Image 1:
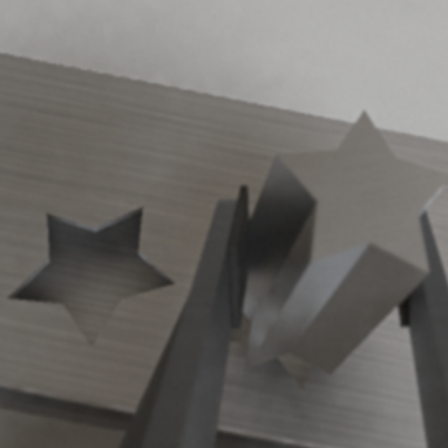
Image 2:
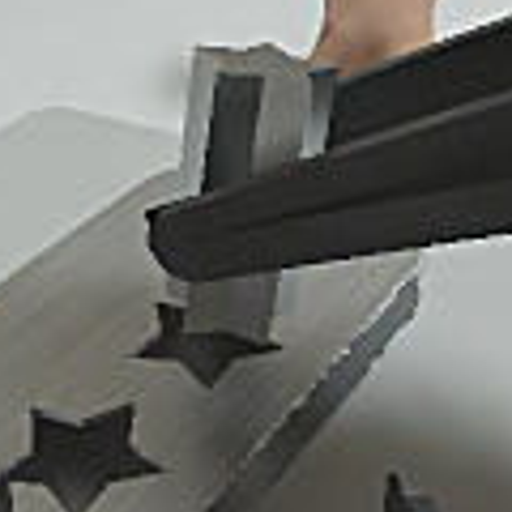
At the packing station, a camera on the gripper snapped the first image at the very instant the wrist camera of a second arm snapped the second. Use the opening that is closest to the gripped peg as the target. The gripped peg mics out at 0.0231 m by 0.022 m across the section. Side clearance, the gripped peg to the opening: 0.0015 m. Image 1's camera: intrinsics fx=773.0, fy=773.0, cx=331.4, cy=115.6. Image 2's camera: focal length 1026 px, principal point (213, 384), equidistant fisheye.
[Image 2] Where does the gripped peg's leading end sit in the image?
(228, 310)
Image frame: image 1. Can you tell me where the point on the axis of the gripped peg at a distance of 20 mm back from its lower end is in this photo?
(317, 269)
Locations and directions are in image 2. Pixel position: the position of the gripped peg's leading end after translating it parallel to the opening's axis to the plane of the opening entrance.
(228, 346)
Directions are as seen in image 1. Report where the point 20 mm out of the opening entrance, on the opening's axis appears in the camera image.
(301, 252)
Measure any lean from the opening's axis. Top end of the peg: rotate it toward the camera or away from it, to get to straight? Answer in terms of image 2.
Toward
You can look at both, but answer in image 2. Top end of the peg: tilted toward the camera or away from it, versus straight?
Away
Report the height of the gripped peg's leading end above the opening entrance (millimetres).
8
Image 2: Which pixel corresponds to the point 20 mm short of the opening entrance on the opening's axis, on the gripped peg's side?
(202, 243)
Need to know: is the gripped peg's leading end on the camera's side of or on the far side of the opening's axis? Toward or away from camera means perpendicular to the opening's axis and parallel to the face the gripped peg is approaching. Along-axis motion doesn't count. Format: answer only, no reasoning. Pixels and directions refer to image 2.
Camera's side
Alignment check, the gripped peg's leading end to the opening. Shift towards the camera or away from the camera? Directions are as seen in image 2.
Away
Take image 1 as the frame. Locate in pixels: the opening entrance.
(290, 306)
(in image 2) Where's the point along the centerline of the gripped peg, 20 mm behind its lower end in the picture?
(243, 207)
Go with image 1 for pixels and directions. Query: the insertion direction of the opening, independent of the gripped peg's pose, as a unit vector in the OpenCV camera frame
[-0.13, 0.63, 0.77]
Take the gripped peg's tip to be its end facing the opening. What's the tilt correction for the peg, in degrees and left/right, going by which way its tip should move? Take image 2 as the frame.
8° right
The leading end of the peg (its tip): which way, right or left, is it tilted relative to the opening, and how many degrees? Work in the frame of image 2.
Left, 8°
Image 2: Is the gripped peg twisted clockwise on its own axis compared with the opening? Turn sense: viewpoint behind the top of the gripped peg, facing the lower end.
No
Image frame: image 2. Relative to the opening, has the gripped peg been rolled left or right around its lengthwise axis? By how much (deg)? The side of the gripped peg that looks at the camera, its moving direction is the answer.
28° right
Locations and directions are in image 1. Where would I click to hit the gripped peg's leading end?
(289, 313)
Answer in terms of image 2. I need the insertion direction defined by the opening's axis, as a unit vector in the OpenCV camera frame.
[0.02, 0.77, 0.63]
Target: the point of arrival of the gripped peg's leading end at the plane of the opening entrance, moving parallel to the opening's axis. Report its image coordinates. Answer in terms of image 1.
(285, 332)
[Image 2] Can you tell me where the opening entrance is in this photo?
(205, 337)
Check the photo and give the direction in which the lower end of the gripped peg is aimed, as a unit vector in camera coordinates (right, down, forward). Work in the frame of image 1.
[-0.26, 0.53, 0.81]
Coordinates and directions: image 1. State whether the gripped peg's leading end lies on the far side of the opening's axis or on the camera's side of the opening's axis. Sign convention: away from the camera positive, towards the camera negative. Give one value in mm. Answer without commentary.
-5
